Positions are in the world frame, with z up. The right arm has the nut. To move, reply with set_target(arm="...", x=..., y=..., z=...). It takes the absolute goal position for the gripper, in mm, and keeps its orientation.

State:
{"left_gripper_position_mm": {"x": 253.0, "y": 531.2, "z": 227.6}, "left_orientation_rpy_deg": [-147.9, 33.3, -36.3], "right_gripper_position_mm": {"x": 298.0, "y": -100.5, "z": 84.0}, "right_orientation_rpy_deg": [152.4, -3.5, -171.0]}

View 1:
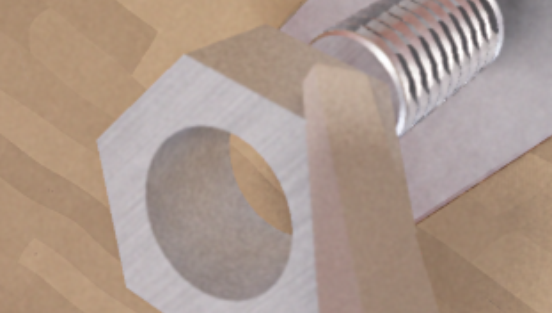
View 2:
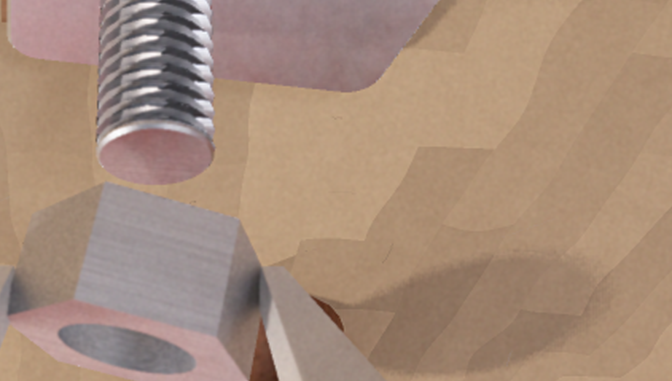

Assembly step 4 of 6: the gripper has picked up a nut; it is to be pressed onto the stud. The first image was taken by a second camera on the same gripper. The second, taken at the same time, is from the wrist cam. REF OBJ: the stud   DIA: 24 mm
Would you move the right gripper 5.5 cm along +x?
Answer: set_target(arm="right", x=353.0, y=-100.5, z=84.0)
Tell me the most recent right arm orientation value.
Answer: [152.4, -3.5, -171.0]
